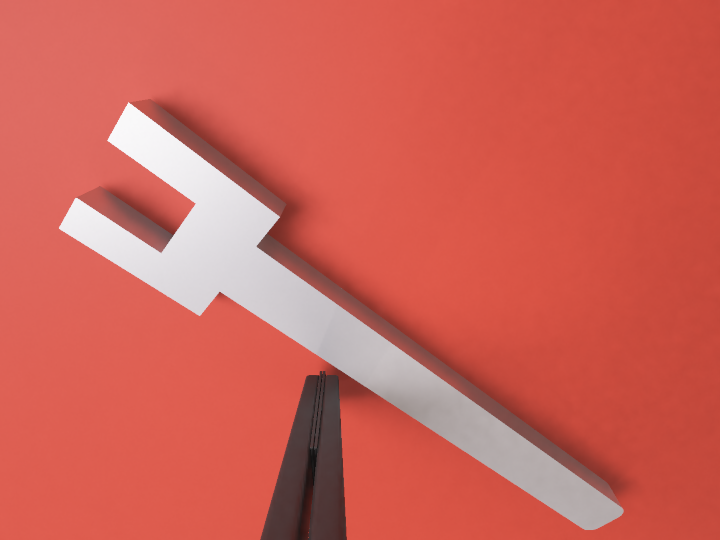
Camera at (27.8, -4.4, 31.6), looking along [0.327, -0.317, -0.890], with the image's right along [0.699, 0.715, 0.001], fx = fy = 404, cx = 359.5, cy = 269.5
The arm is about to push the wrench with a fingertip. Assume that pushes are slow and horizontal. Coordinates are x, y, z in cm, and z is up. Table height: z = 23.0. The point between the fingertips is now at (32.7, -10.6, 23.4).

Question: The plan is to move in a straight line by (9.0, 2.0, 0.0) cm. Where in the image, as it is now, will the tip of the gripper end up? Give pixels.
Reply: (565, 508)

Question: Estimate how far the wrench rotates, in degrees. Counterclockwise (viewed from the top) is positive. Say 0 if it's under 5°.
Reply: 0
